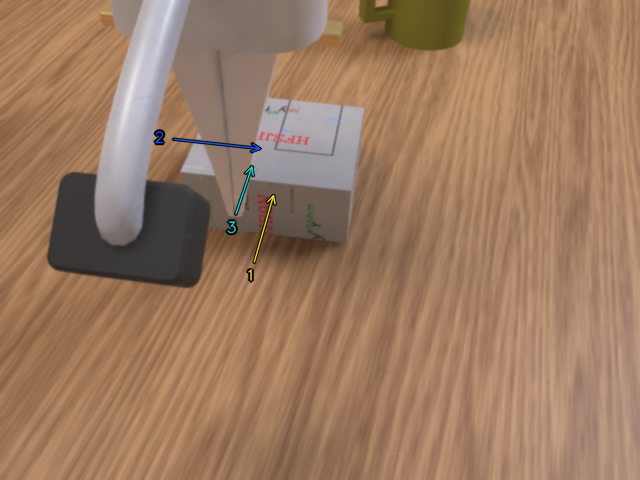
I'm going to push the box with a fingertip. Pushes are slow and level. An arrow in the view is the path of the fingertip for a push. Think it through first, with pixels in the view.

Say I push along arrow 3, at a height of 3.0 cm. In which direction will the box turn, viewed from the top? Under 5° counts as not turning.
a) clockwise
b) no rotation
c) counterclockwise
Center of mass: (278, 164)
Path: (235, 214) to (251, 166)
Looking along the push, its line passes 1.3 cm left of the center of mass.
Pushing on the left turns it clockwise.
Answer: a
